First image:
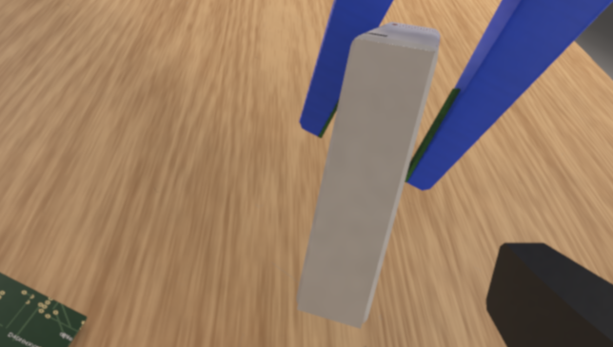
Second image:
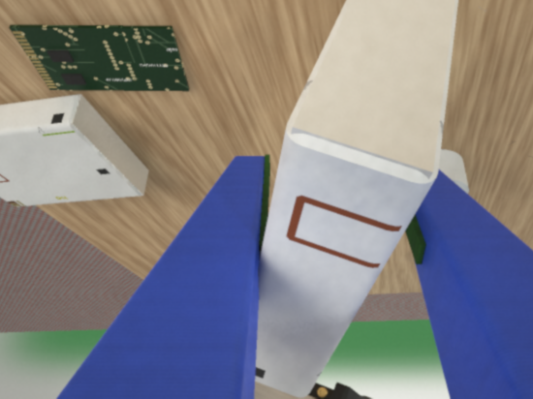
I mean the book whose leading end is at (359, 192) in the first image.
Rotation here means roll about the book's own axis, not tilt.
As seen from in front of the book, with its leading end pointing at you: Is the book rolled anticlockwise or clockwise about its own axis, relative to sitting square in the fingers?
Anticlockwise

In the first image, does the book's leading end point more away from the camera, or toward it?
Toward
